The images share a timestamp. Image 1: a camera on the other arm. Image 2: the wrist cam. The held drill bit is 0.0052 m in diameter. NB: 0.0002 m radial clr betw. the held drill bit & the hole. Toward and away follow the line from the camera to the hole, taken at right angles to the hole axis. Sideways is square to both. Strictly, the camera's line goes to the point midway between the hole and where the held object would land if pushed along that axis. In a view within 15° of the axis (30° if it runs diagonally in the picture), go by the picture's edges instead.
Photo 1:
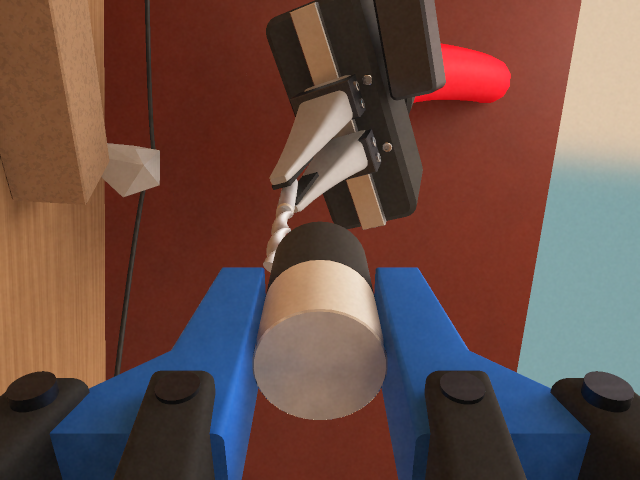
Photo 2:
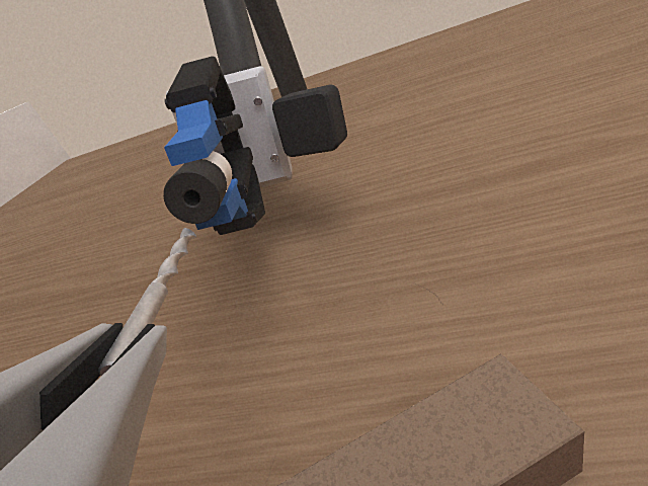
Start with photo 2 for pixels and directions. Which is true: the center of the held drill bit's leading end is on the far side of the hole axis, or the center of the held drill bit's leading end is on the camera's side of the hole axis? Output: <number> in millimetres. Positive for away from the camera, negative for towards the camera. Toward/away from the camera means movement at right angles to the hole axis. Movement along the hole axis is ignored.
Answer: 9
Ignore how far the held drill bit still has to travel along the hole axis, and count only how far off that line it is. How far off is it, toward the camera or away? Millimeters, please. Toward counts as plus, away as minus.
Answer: -9 mm
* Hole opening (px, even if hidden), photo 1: (320, 264)
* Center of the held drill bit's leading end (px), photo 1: (273, 268)
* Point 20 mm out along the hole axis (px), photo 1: (320, 229)
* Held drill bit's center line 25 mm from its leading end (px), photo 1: (281, 227)
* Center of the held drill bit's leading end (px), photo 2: (189, 232)
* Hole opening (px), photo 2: (191, 198)
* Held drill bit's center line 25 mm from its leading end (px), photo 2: (170, 266)
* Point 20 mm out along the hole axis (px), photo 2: (177, 219)
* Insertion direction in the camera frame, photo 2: [-0.08, -0.42, 0.90]
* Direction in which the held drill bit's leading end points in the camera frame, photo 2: [-0.08, -0.42, 0.90]
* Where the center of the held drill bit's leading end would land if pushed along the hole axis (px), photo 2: (192, 227)
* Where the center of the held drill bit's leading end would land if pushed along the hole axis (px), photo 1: (271, 279)
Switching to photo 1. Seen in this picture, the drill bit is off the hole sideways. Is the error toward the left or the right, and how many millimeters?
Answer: Toward the left, 10 mm
